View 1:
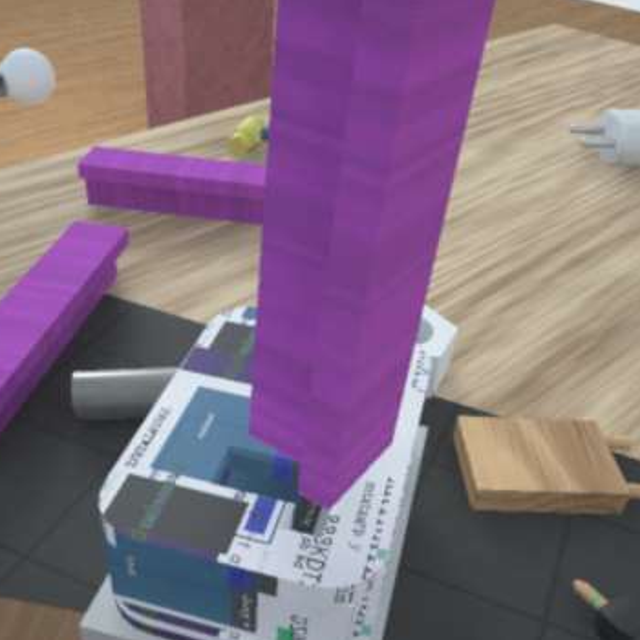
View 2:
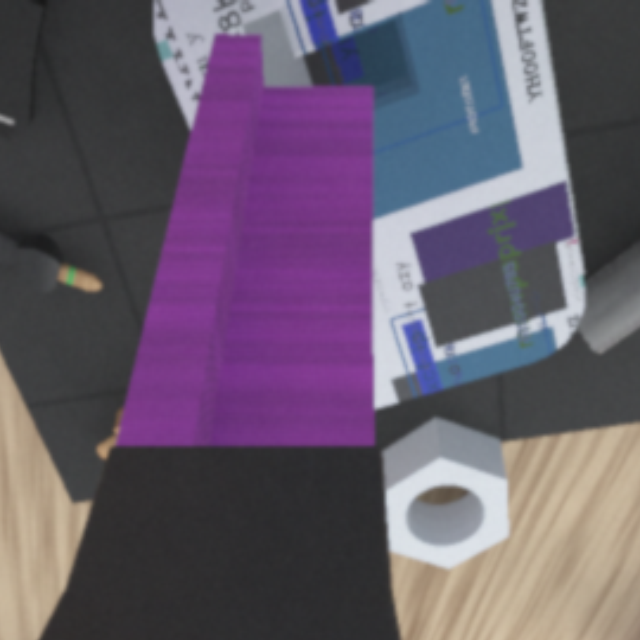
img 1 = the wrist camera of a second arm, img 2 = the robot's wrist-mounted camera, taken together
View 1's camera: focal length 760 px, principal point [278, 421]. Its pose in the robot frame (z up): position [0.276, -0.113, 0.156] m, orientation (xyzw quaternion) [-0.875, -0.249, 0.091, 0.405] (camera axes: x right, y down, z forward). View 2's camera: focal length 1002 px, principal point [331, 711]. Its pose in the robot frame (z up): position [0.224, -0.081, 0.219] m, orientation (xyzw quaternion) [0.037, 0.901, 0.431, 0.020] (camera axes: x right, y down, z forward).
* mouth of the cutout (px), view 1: [279, 478]
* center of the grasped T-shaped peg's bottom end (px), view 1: [310, 448]
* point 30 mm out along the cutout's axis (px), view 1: [288, 346]
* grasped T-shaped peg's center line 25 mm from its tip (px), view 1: [327, 329]
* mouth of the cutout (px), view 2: [333, 82]
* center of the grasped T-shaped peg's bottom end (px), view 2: [296, 120]
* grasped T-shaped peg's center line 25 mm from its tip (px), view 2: [287, 207]
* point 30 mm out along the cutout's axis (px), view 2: [332, 173]
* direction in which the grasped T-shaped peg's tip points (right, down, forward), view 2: [0.02, -0.80, 0.60]
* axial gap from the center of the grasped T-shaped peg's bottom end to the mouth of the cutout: 9.5 mm
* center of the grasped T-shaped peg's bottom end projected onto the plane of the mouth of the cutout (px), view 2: [298, 93]
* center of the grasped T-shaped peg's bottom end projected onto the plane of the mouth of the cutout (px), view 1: [307, 485]
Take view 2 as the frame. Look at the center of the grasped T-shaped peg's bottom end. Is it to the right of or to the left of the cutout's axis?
left
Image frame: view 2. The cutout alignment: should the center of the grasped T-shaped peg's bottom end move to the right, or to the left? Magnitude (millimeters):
5.0 mm right
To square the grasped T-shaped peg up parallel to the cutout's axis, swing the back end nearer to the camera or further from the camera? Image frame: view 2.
nearer
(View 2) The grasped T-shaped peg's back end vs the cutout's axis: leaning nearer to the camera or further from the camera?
further
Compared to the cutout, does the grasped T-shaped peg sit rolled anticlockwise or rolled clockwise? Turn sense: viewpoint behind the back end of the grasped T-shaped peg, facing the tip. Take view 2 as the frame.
clockwise
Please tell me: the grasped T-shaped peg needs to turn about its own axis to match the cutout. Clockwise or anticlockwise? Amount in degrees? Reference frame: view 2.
19 deg anticlockwise
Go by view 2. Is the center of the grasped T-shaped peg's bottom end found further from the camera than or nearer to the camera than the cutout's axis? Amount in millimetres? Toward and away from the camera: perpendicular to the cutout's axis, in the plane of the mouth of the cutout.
1.8 mm further
